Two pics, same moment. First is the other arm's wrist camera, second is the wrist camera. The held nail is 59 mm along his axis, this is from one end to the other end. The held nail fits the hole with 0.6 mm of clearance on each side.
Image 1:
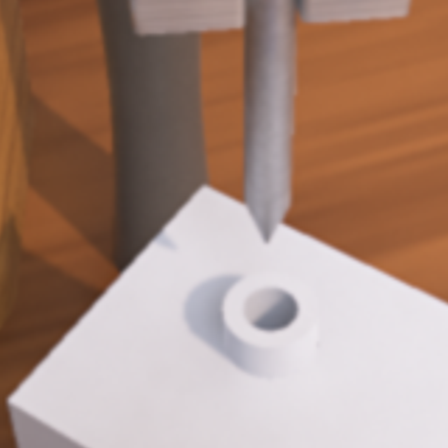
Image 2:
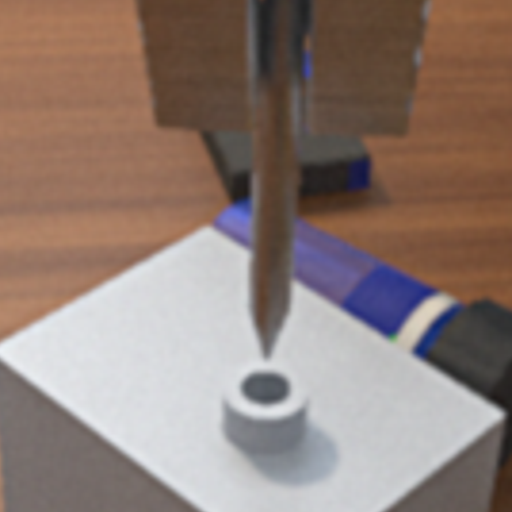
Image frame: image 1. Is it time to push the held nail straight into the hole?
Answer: No. Tilt the held nail's tail end 2.9 degrees away from the camera, pivoting on its bottom. Shift the held nail 3.1 mm toward the camera. Then push it straight in.
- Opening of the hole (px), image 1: (270, 308)
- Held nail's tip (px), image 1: (266, 240)
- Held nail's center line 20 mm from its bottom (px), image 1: (269, 101)
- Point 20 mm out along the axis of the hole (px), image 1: (271, 171)
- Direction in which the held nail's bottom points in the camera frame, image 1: [-0.02, 0.71, 0.70]
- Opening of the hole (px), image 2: (265, 387)
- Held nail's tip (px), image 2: (266, 358)
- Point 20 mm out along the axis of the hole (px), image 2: (274, 234)
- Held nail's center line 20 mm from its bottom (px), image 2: (275, 189)
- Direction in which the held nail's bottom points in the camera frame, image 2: [-0.07, 0.80, 0.60]
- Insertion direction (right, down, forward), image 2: [-0.07, 0.77, 0.64]
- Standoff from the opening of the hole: 6.7 mm
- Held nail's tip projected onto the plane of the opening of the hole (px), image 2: (263, 408)
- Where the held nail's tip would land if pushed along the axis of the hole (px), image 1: (266, 284)
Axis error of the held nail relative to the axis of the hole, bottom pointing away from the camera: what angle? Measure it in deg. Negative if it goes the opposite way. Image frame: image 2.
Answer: -3.0
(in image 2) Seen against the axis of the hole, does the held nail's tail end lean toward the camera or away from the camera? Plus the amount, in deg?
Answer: Away, 3.0 degrees
